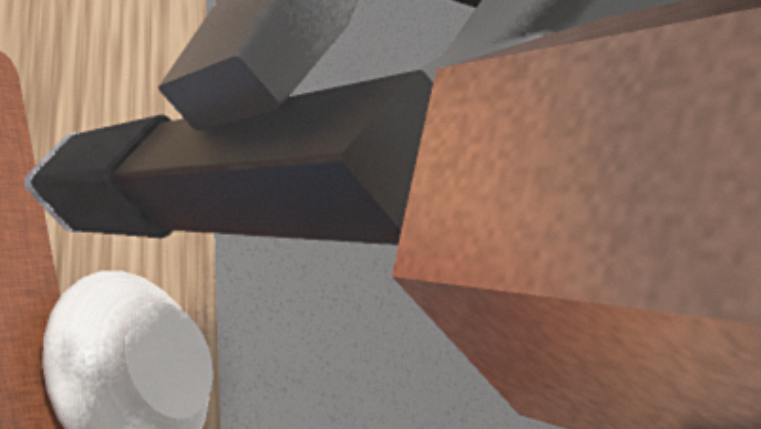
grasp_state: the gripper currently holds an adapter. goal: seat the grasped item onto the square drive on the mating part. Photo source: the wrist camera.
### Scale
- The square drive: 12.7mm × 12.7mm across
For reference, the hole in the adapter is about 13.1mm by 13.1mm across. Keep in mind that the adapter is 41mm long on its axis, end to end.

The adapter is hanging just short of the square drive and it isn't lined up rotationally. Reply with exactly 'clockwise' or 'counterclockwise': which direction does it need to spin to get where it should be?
counterclockwise

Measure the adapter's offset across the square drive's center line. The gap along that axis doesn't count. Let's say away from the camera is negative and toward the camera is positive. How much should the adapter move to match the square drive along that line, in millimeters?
-2.4 mm

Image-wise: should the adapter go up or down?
Up

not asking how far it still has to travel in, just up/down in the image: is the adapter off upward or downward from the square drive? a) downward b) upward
a
